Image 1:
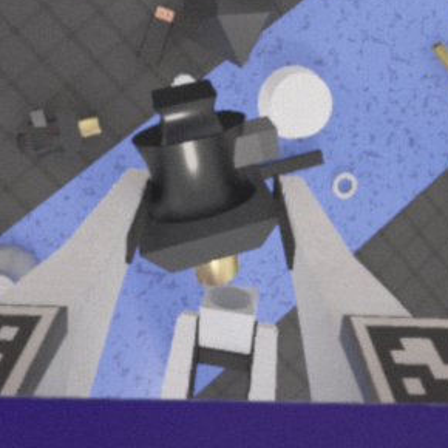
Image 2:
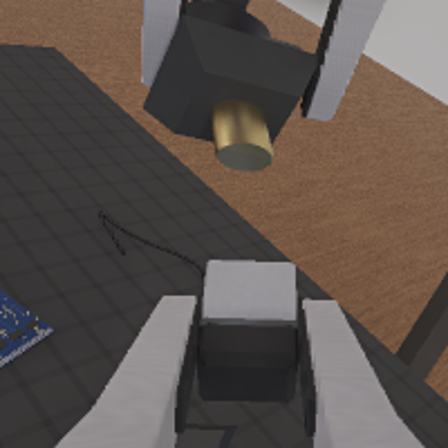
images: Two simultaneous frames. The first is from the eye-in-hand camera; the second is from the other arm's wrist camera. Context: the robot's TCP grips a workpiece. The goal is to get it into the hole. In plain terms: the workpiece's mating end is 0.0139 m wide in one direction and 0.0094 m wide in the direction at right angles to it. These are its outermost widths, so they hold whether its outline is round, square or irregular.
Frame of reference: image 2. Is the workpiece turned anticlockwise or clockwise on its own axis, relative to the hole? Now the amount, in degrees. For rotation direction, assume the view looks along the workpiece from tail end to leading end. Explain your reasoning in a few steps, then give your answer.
Across its leading end, its midline runs from [218, 151] to [270, 163]
Matched to the hole, that would run from [216, 159] to [273, 155]
So it's rolled about 22° anticlockwise
Answer: 22° anticlockwise
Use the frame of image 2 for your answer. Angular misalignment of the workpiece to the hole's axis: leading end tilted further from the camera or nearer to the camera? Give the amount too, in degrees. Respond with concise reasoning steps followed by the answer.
Leading end at [245, 157]
50 mm back along its center line: [221, 30]
If it were straight, that would be at [251, 57]
The difference has a component of 28.0 px nearer to the camera
At about 3.2 px/mm, that's 28.0 / 3.2 = 8.8 mm
Its tail end leans asin(8.8 / 50) = 10° that way, so its leading end points further from the camera
Answer: 10° further
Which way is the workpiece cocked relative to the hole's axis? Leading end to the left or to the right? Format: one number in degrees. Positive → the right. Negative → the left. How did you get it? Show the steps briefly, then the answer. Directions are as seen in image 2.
Leading end at [245, 157]
50 mm back along its center line: [221, 30]
If it were straight, that would be at [251, 57]
The difference has a component of 30.1 px to the left
At about 3.51 px/mm, that's 30.1 / 3.51 = 8.6 mm
Its tail end leans asin(8.6 / 50) = 10° that way, so its leading end points to the right
Answer: +10
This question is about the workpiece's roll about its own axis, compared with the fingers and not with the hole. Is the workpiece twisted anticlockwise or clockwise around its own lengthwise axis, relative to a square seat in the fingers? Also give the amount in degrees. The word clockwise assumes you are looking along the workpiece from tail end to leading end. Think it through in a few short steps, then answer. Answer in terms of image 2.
Across its leading end, its midline runs from [218, 151] to [270, 163]
Square in the fingers, that would run from [217, 156] to [273, 158]
So it's rolled about 13° anticlockwise
Answer: 13° anticlockwise
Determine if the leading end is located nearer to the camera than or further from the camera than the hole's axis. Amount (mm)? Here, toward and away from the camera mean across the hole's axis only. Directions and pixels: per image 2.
17.7 mm nearer
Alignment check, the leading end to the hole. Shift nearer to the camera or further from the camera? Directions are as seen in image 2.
Further
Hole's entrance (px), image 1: [230, 297]
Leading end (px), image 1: [217, 273]
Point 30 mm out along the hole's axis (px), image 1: [235, 221]
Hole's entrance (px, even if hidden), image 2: [250, 284]
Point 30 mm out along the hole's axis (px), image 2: [253, 196]
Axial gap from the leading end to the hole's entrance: 22.2 mm
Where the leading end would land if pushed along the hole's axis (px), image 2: [241, 222]
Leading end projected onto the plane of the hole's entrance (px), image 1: [213, 334]
